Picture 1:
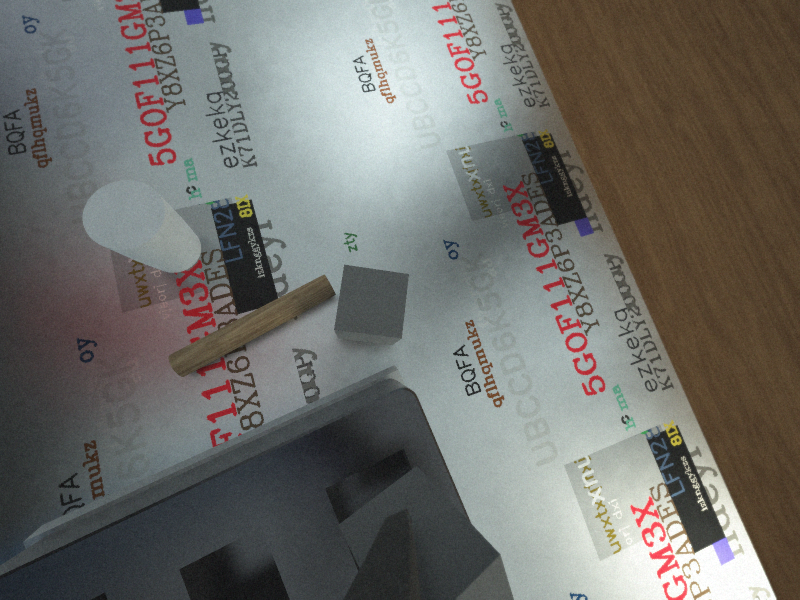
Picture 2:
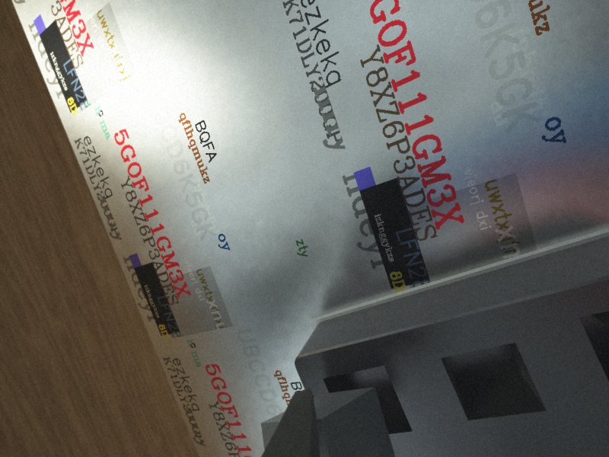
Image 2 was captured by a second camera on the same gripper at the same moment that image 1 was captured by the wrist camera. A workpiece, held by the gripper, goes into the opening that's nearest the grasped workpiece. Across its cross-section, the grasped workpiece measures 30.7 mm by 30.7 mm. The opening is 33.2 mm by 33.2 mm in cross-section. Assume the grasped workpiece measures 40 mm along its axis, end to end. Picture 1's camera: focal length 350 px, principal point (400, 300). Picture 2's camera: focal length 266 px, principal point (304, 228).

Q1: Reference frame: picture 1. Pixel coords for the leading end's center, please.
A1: (393, 524)

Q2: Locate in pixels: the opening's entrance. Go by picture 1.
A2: (381, 508)

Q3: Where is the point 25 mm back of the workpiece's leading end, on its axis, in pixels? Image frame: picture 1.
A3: (435, 587)

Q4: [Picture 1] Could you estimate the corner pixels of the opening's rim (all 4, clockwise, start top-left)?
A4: (325, 488), (403, 448), (436, 527), (358, 572)

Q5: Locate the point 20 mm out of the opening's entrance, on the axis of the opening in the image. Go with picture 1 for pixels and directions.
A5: (388, 536)

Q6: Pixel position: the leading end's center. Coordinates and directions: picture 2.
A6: (356, 429)

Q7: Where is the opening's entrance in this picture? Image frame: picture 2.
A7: (365, 403)

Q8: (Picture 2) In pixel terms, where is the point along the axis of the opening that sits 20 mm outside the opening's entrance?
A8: (360, 437)

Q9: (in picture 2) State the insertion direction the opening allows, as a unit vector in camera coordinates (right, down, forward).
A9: [0.33, -0.11, 0.94]

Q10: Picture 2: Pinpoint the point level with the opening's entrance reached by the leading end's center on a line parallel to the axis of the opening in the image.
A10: (360, 404)

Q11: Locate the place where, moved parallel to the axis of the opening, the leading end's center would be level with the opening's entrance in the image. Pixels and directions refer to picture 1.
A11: (387, 505)

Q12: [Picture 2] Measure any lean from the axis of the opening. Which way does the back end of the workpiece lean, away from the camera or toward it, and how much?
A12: Toward the camera, 14 degrees.

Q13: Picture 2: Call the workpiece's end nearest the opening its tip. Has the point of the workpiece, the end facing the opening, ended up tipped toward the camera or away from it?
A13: Away from it

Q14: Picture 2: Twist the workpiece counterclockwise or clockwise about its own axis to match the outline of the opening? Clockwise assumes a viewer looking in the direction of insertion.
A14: clockwise

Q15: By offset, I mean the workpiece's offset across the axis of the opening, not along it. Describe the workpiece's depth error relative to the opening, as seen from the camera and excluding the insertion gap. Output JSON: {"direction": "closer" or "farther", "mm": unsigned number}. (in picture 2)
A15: {"direction": "farther", "mm": 1}

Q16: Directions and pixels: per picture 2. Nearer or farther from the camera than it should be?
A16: farther

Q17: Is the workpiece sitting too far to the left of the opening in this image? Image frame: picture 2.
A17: Yes

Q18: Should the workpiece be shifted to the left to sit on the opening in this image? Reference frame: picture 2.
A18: No
